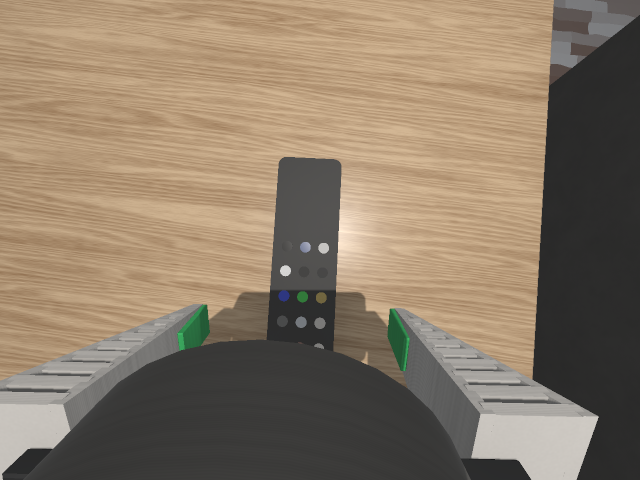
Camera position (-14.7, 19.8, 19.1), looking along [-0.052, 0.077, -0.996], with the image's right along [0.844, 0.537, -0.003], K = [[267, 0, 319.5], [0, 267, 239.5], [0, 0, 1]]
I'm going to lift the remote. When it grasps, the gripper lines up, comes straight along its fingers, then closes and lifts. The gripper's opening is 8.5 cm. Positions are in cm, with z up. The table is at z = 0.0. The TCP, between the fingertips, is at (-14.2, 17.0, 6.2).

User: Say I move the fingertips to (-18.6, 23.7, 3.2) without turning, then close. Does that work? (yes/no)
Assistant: no

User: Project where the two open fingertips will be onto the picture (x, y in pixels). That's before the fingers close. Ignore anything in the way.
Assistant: (232, 175) and (370, 178)

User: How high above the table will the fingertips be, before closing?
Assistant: 3.2 cm

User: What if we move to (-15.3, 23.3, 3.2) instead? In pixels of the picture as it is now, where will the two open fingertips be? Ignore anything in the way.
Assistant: (274, 209) and (414, 211)

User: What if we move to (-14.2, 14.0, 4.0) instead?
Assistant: (194, 358) and (349, 361)

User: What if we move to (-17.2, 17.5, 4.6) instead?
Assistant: (180, 274) and (337, 277)

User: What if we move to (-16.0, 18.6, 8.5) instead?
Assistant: (170, 270) and (384, 274)

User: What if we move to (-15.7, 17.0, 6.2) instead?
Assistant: (183, 301) and (361, 304)

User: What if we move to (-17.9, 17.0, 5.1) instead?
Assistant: (159, 275) and (322, 278)

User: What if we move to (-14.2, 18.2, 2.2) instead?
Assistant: (246, 289) and (381, 292)
